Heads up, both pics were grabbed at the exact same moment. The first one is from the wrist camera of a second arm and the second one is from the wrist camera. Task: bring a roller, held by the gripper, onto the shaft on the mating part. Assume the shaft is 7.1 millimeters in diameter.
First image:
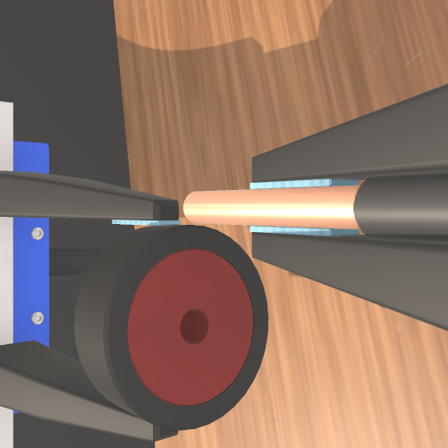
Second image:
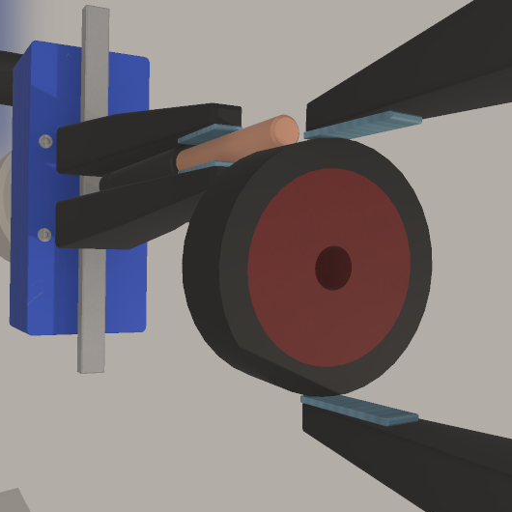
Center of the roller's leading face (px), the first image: (194, 326)
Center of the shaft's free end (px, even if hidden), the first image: (194, 207)
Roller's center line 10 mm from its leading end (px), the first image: (169, 320)
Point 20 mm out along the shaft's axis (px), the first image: (145, 207)
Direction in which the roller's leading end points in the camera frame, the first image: [0.47, -0.04, -0.88]
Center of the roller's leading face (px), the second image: (284, 264)
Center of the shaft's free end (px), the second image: (286, 131)
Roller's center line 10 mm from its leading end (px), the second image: (316, 266)
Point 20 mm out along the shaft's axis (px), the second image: (356, 109)
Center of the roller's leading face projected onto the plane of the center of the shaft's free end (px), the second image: (280, 264)
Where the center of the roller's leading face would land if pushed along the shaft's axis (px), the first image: (198, 327)
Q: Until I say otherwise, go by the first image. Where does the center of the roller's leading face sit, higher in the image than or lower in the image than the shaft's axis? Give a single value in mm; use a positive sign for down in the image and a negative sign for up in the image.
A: 26.4
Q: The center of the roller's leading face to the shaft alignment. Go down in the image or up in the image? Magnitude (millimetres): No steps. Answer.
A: Up, 26.4 mm
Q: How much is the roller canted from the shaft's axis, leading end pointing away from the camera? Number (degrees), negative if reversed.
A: -1
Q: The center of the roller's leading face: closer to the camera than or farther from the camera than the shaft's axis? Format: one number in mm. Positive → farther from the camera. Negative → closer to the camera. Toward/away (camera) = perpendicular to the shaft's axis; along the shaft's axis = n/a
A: 5.6
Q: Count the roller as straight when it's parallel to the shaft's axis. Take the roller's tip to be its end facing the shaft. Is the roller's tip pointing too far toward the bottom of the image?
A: No
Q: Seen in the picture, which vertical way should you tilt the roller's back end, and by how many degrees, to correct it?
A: Up, 2°
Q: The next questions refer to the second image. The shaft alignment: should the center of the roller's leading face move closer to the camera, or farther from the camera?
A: Farther
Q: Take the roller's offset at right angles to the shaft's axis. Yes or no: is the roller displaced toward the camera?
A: Yes
